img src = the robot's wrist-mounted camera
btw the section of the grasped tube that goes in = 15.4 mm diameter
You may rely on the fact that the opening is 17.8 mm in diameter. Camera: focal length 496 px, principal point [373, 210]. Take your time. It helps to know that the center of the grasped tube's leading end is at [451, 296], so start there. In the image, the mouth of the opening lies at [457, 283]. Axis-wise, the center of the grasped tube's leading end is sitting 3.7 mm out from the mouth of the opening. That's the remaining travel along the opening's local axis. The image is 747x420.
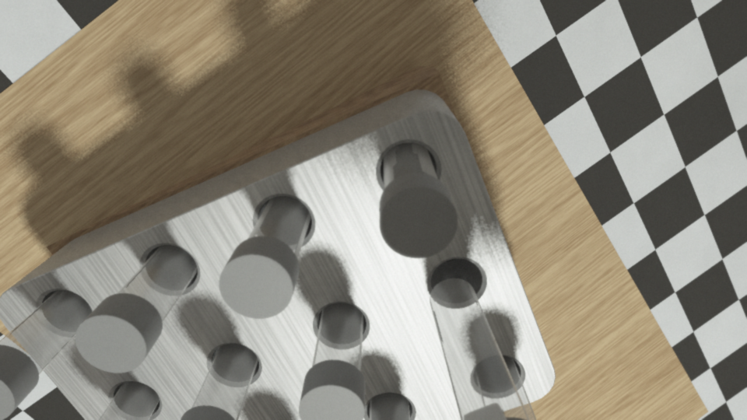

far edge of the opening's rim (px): [462, 304]
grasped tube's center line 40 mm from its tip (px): [480, 380]
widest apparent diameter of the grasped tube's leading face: 41 px
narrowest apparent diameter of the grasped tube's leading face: 34 px
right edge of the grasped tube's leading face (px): [471, 290]
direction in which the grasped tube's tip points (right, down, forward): [-0.05, -0.39, 0.92]
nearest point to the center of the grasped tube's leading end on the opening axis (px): [458, 289]
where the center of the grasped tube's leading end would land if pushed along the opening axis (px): [450, 290]
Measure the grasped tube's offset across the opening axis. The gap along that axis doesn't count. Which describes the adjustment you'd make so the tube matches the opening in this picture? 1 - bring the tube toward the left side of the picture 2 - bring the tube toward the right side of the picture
2
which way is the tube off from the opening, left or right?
left
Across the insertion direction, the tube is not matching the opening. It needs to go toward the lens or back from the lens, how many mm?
Toward the lens, 2.1 mm.
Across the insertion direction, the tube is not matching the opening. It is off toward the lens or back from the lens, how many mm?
Back from the lens, 2.1 mm.
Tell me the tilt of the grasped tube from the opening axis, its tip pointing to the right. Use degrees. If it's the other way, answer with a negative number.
-3
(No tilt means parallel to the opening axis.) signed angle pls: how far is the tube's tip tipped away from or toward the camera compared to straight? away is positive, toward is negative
-2°
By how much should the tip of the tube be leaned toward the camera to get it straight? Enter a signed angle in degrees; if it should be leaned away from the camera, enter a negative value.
-2°
